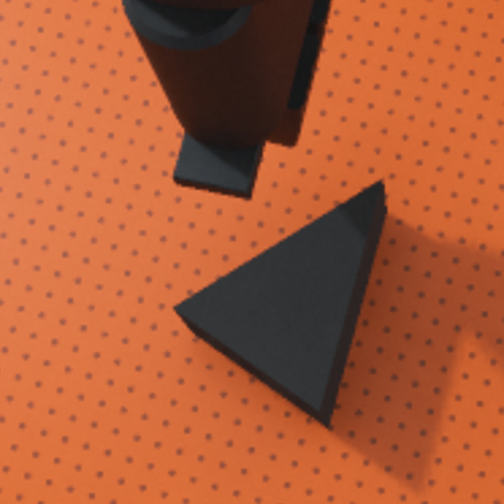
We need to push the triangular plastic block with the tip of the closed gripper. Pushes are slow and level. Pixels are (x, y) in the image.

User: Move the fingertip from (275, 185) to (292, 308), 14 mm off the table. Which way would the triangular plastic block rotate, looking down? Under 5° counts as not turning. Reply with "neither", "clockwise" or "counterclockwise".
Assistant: neither
